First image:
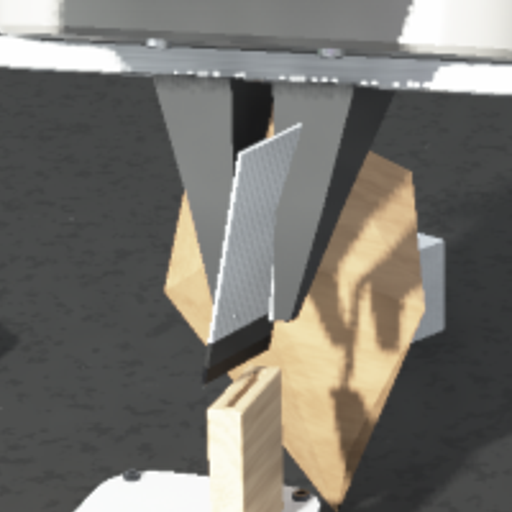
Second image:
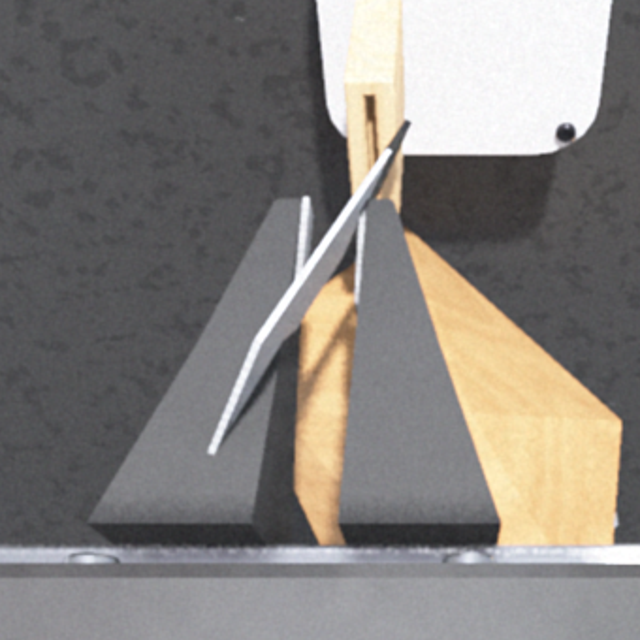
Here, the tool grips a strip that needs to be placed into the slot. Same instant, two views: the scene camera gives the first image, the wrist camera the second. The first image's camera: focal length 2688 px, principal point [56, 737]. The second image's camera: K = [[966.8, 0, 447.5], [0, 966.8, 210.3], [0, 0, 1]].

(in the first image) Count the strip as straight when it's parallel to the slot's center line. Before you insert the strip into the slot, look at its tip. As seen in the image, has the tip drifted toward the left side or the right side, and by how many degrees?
The left side, 9 degrees
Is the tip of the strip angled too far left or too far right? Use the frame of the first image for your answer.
Too far left
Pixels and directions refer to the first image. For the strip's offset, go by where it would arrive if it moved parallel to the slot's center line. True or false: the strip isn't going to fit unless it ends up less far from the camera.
True
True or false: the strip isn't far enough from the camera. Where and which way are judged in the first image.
False
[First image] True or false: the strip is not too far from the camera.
False
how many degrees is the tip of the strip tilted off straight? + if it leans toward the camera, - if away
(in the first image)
-15°
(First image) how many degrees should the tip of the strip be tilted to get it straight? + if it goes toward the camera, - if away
+15°
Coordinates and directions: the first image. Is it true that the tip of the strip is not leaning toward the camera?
Yes
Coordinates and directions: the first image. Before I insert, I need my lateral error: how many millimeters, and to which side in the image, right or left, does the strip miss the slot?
1.7 mm, left
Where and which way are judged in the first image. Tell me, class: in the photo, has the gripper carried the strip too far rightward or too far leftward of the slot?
It has carried it too far leftward.
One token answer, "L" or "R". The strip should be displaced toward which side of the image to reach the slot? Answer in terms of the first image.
R
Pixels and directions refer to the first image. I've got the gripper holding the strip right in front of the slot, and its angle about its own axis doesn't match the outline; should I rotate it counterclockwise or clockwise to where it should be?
Rotate it 22° counterclockwise.
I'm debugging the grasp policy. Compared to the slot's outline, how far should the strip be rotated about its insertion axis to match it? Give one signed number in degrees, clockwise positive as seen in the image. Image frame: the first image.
-22°
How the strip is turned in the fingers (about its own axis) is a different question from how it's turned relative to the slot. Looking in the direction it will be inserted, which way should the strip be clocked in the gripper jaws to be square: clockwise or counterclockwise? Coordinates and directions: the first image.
Counterclockwise
